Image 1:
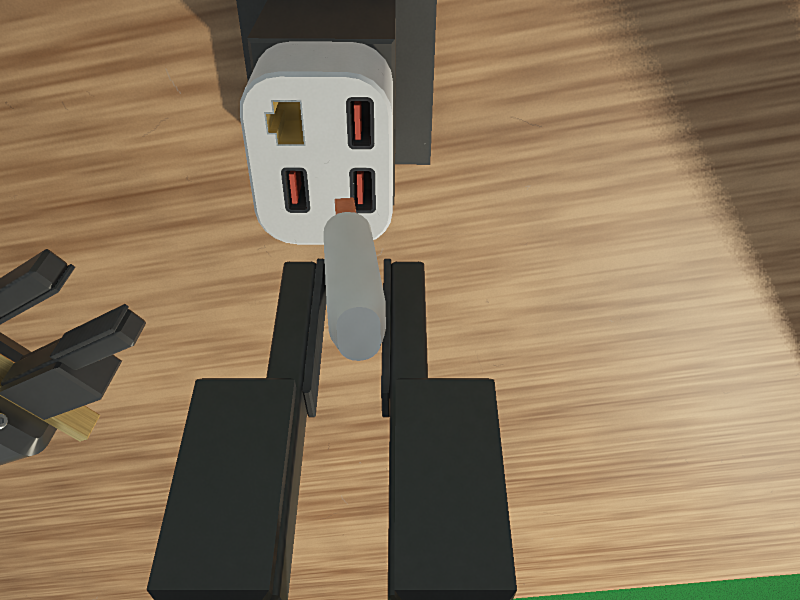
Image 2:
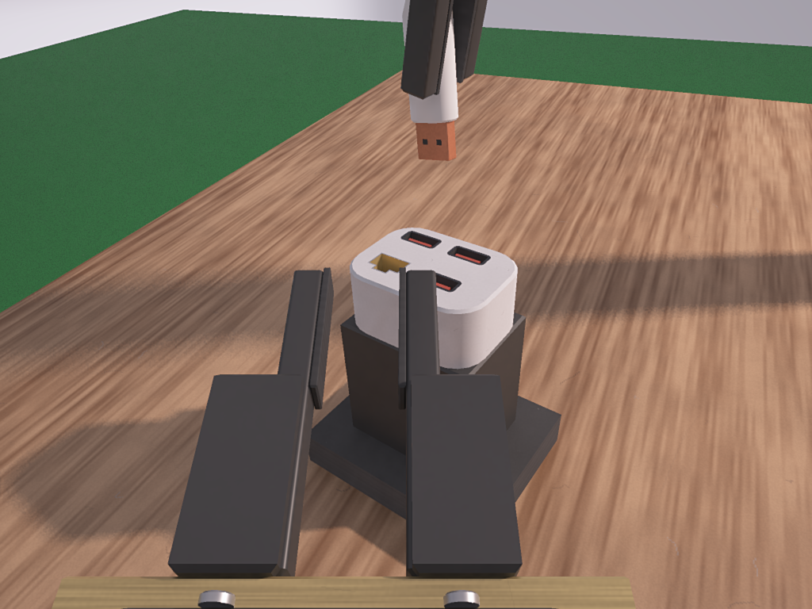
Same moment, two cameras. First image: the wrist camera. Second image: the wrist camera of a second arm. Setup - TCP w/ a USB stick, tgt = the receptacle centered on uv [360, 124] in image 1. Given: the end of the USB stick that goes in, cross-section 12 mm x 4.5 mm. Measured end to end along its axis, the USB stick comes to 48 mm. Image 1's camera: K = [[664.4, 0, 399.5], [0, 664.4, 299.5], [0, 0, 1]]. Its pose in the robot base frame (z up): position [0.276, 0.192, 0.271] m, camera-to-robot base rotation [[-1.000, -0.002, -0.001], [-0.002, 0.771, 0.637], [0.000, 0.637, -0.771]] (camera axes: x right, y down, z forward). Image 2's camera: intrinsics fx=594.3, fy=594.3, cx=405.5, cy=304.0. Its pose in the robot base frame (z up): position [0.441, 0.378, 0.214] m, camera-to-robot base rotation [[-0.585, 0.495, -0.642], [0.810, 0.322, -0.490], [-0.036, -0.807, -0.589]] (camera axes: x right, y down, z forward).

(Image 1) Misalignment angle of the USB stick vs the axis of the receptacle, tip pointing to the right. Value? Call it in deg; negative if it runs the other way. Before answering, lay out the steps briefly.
Tip at (345, 221)
30 mm back along its center line: (352, 283)
If it were straight, that would be at (336, 303)
The difference has a component of 14.4 px to the right
At about 5.06 px/mm, that's 14.4 / 5.06 = 2.8 mm
Its back end leans asin(2.8 / 30) = 5° that way, so its tip points to the left
=> -5

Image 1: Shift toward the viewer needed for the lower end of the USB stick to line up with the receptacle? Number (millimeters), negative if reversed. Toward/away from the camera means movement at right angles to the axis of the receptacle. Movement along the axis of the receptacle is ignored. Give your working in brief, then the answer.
Image 1: tip at (345, 221), receptacle at (360, 124)
Image 2: tip at (437, 158), receptacle at (421, 239)
Let g be the gap along the axis, d the offset away from image 1's camera, and s the offset to the right in image 1
s ≈ -1.0 mm
In image 1 it looks 22.5 mm out along the axis: 0.42 g + 0.91 d + 0.01 s = 22.5
In image 2 it looks 25.8 mm out along the axis: 0.87 g - 0.34 d + 0.36 s = 25.8
Solving: g = 33.7 mm, d = 9.2 mm
=> 9.2

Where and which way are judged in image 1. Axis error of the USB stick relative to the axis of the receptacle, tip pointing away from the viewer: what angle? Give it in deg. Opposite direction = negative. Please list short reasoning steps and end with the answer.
Tip at (345, 221)
30 mm back along its center line: (352, 283)
If it were straight, that would be at (336, 303)
The difference has a component of 20.1 px toward the viewer
At about 3.91 px/mm, that's 20.1 / 3.91 = 5.1 mm
Its back end leans asin(5.1 / 30) = 10° that way, so its tip points away from the viewer
=> 10
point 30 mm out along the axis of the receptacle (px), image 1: (354, 180)
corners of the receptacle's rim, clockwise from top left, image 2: (402, 237), (411, 231), (439, 241), (431, 247)
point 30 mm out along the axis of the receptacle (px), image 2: (419, 161)
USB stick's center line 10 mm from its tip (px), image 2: (435, 126)
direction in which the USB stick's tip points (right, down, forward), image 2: [0.09, 0.90, 0.43]
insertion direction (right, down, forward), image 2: [0.04, 0.81, 0.59]
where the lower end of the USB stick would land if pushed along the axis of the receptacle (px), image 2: (437, 248)
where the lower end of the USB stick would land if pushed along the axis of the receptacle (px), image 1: (353, 154)

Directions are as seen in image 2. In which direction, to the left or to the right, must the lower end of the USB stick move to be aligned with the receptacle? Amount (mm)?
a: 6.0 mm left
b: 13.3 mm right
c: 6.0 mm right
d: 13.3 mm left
a

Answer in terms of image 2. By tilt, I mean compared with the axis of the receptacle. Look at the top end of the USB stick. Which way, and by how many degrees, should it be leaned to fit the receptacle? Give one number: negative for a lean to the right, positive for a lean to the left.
-4°

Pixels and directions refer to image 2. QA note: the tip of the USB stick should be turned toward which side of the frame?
Left
